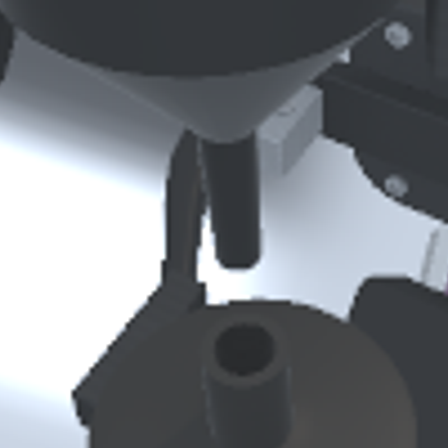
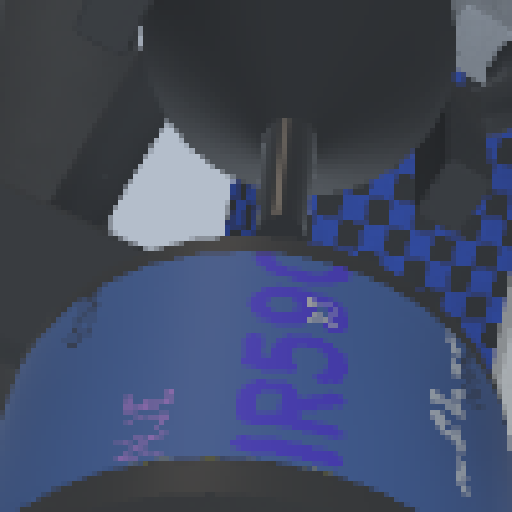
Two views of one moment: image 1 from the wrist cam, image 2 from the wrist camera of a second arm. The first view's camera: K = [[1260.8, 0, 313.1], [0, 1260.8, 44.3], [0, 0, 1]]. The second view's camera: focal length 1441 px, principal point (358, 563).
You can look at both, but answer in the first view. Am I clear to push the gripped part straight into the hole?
Yes. It's lined up and straight, so guide it straight in.

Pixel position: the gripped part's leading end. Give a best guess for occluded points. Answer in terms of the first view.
(238, 253)

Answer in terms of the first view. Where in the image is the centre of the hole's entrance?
(244, 349)

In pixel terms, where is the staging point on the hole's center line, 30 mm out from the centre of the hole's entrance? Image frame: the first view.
(230, 205)

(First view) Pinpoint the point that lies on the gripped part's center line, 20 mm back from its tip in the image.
(228, 145)

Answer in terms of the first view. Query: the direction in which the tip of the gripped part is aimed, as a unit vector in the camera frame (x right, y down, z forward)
[0.02, 0.76, 0.65]

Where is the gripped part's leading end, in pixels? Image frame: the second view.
(280, 237)

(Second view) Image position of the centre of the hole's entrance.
(272, 335)

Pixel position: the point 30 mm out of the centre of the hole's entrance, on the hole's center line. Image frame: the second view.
(286, 201)

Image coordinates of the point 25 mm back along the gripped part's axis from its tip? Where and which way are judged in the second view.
(290, 140)

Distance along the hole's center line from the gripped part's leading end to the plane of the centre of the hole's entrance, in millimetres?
20.5 mm

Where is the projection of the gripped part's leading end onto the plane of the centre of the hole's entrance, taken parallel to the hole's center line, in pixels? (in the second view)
(269, 333)

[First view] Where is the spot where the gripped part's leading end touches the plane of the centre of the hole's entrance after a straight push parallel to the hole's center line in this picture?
(247, 348)
